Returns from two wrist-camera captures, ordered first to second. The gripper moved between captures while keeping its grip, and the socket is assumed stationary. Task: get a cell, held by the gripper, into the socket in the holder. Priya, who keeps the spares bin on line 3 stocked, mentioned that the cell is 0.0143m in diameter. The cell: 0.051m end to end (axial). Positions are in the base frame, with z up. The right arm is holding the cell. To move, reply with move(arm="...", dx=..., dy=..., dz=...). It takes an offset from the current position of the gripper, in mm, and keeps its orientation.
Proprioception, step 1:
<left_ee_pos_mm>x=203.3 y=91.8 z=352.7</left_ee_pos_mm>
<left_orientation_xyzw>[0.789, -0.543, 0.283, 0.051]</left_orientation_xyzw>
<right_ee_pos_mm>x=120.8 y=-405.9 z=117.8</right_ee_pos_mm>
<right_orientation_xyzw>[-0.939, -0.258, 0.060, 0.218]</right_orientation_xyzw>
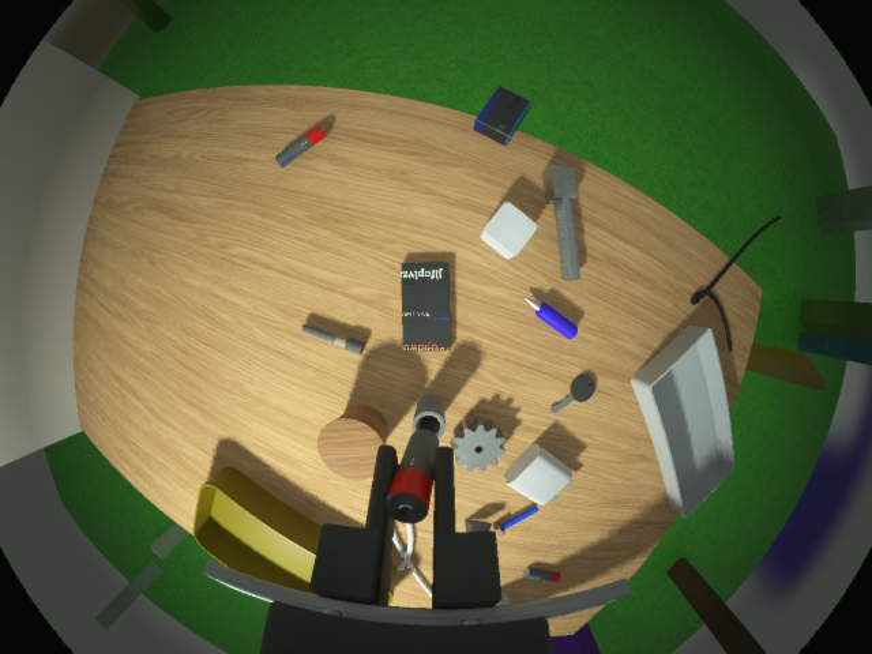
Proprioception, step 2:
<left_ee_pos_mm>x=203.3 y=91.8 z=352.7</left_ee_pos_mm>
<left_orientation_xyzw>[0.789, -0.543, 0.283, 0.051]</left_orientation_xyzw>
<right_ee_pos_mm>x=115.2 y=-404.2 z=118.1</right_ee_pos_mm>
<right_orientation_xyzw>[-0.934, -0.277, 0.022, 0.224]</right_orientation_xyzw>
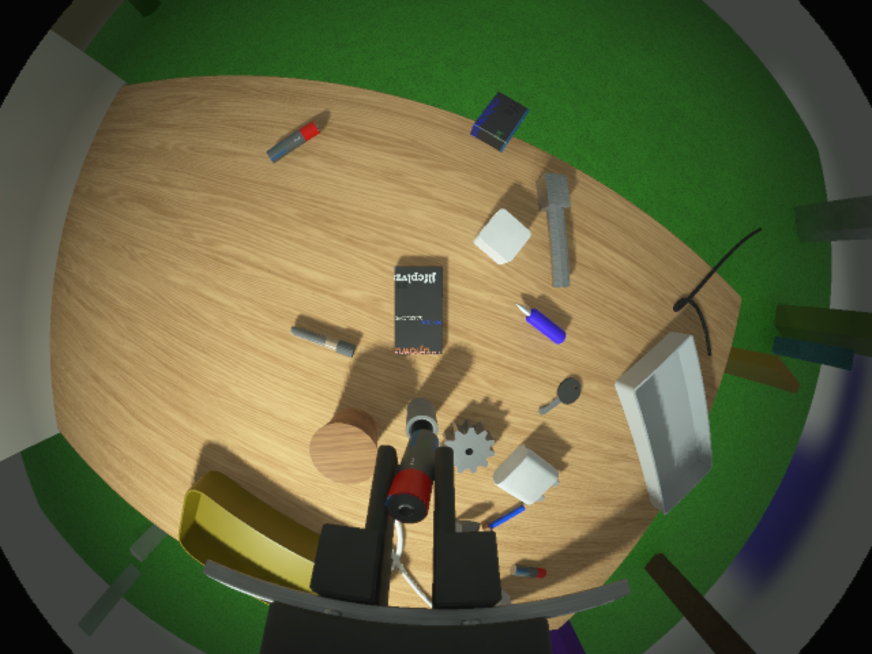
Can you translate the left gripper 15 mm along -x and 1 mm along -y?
move(arm="left", dx=-15.0, dy=-1.0, dz=0.0)
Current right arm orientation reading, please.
[-0.934, -0.277, 0.022, 0.224]
